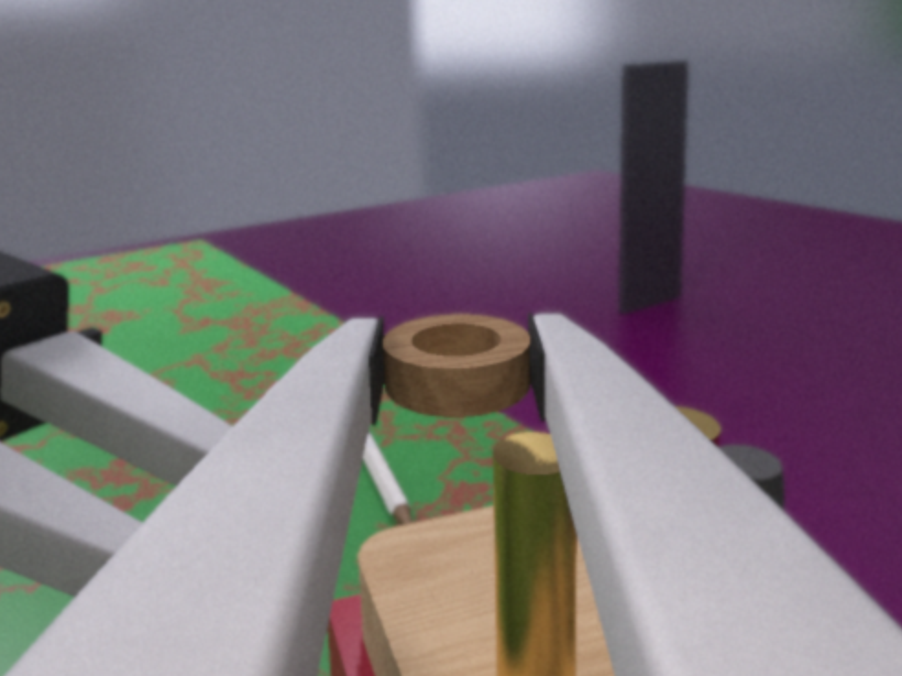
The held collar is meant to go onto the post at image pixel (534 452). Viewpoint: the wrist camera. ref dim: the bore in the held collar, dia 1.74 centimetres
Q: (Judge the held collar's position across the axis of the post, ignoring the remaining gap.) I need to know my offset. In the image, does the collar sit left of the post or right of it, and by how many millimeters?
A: Left of it, 14.6 mm

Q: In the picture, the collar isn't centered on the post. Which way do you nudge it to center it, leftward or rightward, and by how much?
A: Rightward, 14.6 mm

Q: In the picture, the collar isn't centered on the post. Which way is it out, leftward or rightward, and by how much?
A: Leftward, 14.6 mm

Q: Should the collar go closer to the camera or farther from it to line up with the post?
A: Closer
